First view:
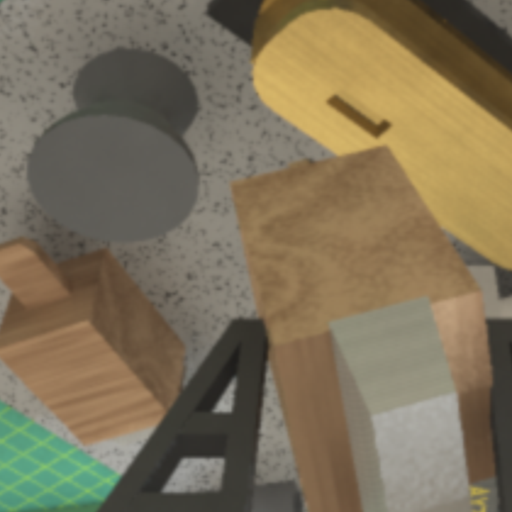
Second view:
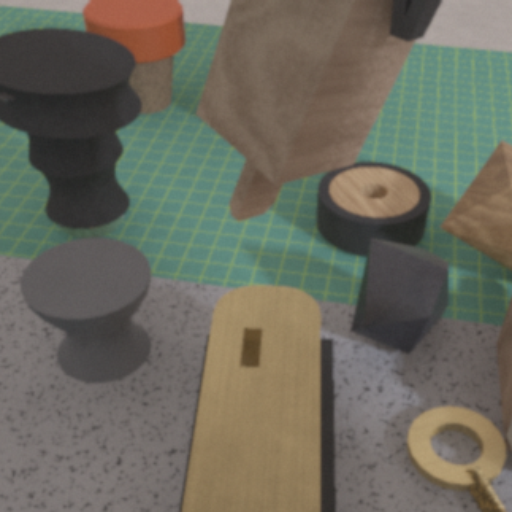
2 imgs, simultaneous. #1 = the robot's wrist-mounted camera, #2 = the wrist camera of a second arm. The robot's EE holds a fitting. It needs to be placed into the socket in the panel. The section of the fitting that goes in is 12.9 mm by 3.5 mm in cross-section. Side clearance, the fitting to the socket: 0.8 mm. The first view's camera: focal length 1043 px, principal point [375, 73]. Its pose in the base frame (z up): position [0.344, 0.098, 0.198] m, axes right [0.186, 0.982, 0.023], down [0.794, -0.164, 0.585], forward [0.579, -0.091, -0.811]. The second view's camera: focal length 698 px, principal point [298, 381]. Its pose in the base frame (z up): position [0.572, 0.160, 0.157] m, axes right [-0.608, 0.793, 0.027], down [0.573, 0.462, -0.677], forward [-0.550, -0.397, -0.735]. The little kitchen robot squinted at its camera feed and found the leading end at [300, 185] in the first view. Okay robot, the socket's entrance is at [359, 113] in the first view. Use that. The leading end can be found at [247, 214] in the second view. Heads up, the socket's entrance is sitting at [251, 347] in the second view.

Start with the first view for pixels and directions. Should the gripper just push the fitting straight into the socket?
Not yet. Swing the fitting's tail end 12° to the left and 16° away from the viewer, pivoting on its leading end. Roll it 41° anticlockwise, as seen from its tail end. Move the fitting 11 mm to the right and 8 mm away from the viewer. Then slide it straight in.
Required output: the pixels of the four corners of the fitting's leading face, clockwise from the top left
[288, 163], [302, 160], [311, 206], [297, 209]
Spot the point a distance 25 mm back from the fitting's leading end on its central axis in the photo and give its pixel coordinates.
[329, 254]
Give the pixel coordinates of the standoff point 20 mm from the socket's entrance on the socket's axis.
[360, 178]
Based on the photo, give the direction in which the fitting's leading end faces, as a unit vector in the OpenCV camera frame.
[-0.24, -0.33, 0.91]
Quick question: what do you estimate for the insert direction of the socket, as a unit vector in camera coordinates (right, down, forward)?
[-0.02, -0.59, 0.81]
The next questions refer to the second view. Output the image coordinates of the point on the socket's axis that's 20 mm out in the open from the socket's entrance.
[249, 287]
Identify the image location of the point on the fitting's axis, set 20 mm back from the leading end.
[277, 142]
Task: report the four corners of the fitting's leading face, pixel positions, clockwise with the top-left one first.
[231, 215], [257, 207], [264, 214], [238, 222]
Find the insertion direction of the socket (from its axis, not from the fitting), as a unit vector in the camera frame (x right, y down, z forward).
[-0.03, 0.68, 0.74]
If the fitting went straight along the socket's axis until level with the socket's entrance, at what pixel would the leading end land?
[250, 311]
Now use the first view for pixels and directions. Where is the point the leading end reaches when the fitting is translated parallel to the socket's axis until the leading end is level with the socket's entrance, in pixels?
[305, 80]
